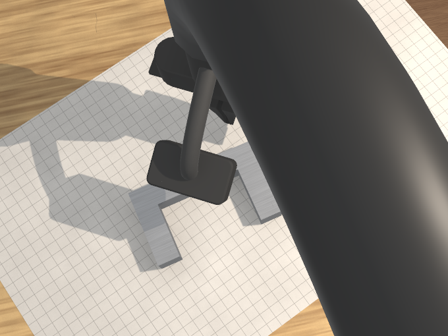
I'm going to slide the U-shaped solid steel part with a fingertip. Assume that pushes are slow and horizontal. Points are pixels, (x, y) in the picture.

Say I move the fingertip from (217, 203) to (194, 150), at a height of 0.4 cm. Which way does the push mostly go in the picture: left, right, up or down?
up

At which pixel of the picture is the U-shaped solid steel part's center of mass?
(201, 195)

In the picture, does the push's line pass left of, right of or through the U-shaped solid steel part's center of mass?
Right of it

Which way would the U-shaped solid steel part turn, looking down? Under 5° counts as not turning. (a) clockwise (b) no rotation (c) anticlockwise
c
